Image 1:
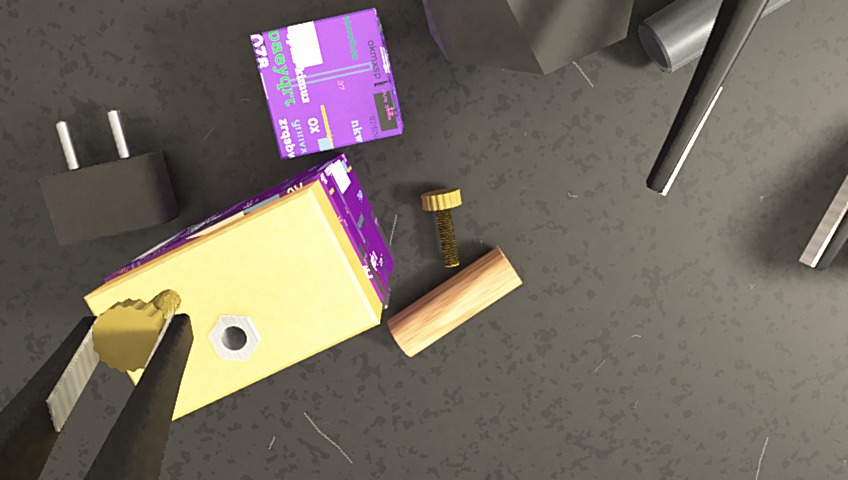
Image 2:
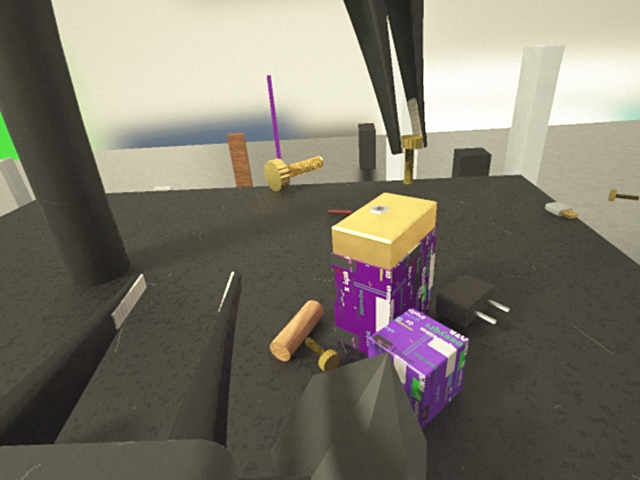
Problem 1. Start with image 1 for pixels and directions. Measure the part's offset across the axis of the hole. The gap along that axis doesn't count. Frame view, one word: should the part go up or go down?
down
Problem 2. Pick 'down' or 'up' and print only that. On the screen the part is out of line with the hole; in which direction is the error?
up
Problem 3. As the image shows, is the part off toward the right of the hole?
No
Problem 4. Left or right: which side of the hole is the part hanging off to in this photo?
left
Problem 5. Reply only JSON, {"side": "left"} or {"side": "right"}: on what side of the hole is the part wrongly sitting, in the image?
{"side": "left"}
